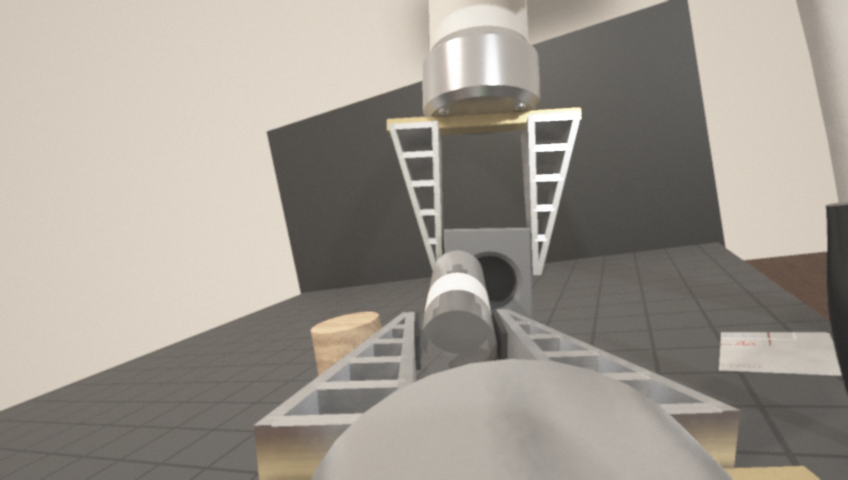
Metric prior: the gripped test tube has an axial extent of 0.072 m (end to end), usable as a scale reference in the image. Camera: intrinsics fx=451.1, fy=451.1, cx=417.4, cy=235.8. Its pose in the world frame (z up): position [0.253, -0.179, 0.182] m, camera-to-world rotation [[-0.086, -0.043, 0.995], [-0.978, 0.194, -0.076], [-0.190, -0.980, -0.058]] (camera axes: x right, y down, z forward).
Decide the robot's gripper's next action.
Tilt the gripped test tube's tail end 11° up in the image, pivoting on its tip. Shift the gripped test tube 13.7 mm right and 4.1 mm down in the image. Then guide it straight in.
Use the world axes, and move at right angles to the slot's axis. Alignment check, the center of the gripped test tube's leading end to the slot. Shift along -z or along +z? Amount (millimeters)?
-z, 6.6 mm
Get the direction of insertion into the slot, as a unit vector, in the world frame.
[0.98, -0.18, -0.07]
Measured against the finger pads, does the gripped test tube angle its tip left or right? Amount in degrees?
Right, 5°
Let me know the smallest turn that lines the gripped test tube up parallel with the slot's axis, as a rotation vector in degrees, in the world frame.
[2, 10, 1]
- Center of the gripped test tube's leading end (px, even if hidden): [457, 274]
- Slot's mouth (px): [489, 283]
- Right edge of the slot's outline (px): [517, 283]
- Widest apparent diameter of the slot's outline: 56 px
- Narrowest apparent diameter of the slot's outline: 55 px
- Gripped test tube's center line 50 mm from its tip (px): [457, 316]
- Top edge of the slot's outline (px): [489, 255]
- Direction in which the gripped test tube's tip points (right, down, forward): [0.09, -0.19, 0.98]
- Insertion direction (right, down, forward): [0.11, -0.01, 0.99]
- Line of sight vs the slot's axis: 7°
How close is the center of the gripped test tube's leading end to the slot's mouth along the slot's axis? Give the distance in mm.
Unclear from nearly end-on: probably 0 to 8 mm. A side view would settle it.
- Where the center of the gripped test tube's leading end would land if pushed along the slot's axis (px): [457, 273]
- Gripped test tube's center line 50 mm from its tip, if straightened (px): [454, 288]
